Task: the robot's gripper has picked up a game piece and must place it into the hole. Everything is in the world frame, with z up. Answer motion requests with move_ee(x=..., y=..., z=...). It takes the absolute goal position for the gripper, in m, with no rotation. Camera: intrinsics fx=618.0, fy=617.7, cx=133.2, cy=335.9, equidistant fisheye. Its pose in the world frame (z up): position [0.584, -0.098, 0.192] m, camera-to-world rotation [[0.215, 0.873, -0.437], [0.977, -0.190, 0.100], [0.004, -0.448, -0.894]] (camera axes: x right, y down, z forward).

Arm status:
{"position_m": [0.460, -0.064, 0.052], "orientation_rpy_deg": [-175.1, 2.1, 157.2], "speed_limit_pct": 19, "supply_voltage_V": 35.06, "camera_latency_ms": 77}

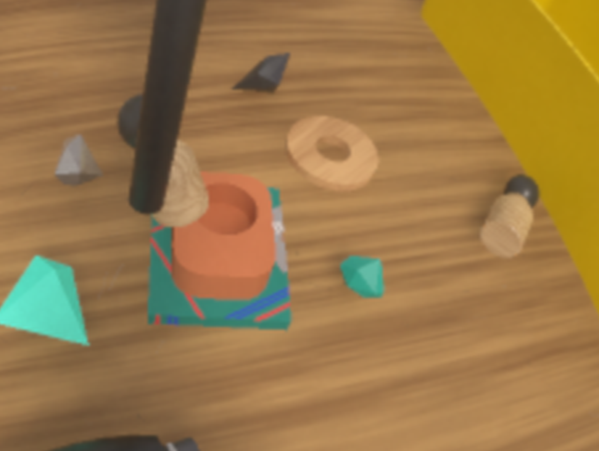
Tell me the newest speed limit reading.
19%

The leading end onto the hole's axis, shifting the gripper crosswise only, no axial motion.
move_ee(x=0.454, y=-0.045, z=0.052)
